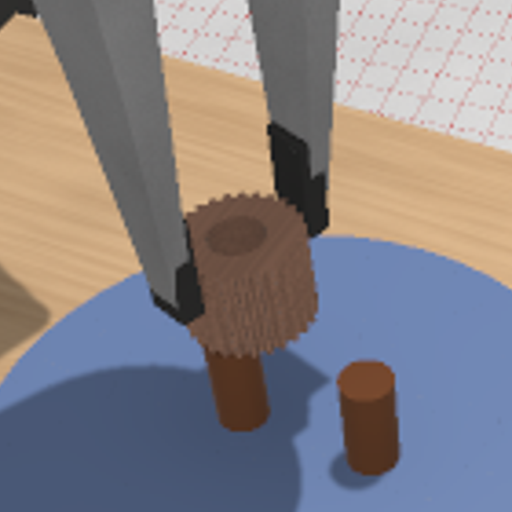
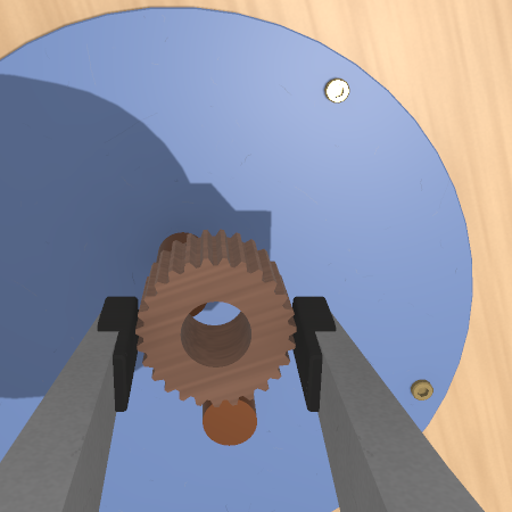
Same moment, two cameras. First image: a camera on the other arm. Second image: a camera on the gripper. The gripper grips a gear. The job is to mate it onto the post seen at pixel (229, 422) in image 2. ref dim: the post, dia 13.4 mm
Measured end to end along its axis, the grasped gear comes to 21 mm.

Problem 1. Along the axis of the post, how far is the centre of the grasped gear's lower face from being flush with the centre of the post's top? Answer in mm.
2.1 mm

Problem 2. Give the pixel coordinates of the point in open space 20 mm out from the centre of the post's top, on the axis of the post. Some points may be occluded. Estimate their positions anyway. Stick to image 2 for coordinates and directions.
(233, 476)

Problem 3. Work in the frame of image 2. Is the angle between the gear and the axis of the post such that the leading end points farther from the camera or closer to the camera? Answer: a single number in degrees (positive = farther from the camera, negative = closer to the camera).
2.9

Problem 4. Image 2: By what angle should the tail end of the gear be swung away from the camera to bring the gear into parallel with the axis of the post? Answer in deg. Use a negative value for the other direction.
2.9

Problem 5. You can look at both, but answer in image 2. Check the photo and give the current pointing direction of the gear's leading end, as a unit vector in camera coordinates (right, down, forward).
[0.00, -0.25, 0.97]

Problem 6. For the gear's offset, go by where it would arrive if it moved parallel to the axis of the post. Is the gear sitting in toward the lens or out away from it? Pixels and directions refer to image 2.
in

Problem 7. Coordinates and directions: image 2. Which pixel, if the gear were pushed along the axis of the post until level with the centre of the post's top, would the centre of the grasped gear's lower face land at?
(214, 293)

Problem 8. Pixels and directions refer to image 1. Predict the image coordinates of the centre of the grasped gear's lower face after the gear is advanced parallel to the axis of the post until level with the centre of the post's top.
(253, 319)

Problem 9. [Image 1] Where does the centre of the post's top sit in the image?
(365, 380)

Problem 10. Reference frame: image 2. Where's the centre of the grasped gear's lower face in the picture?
(214, 296)

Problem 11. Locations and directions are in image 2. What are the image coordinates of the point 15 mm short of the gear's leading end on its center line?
(215, 323)

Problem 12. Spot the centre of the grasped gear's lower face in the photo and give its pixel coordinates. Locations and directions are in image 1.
(252, 312)

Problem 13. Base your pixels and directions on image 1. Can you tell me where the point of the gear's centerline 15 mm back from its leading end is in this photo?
(241, 257)
